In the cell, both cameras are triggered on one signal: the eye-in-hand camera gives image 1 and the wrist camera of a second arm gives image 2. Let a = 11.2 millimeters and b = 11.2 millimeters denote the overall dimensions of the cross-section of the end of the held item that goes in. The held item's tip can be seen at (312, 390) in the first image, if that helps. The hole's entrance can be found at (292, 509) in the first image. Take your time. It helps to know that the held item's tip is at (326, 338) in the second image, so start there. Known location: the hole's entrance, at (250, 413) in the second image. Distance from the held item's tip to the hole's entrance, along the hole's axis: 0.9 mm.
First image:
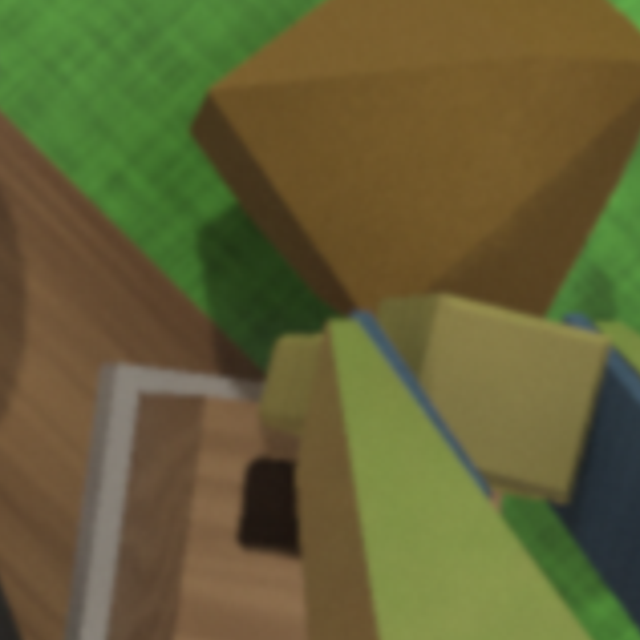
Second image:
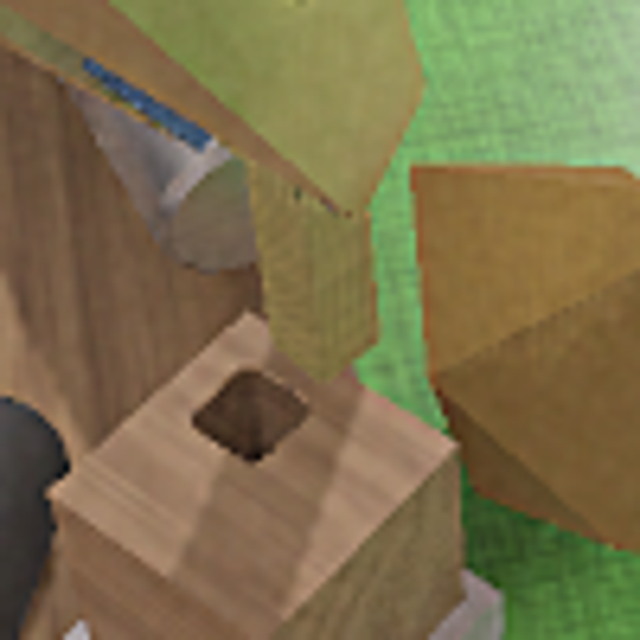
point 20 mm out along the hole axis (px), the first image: (351, 524)
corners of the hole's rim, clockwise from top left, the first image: (249, 454), (348, 468), (335, 565), (236, 551)
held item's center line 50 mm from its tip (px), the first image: (492, 398)
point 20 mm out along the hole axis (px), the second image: (233, 311)
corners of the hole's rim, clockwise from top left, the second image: (184, 420), (247, 362), (315, 406), (253, 466)
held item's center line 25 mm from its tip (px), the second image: (310, 207)
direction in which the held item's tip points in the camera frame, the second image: [0.04, 0.71, 0.70]
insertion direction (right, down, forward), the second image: [0.03, 0.71, 0.71]
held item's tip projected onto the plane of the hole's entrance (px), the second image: (326, 342)
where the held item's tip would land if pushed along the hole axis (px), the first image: (310, 389)

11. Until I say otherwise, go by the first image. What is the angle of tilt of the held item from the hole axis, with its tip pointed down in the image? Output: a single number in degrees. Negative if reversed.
-0.1

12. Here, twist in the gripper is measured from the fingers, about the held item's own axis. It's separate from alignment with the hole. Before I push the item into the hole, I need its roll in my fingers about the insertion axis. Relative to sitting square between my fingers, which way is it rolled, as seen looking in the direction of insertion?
Clockwise

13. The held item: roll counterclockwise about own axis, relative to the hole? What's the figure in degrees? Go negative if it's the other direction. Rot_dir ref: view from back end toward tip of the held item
-7.0

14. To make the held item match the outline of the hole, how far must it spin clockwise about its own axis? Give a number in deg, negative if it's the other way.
-7.0

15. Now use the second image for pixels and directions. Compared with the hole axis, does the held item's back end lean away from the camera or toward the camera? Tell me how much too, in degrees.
away, 0.1°

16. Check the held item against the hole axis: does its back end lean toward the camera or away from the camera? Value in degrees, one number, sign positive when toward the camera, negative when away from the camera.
-0.1
